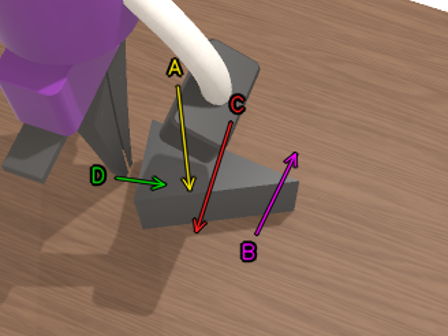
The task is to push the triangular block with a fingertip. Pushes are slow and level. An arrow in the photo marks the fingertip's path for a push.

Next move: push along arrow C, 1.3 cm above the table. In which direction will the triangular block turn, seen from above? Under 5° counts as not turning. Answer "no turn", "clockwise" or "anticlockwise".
clockwise
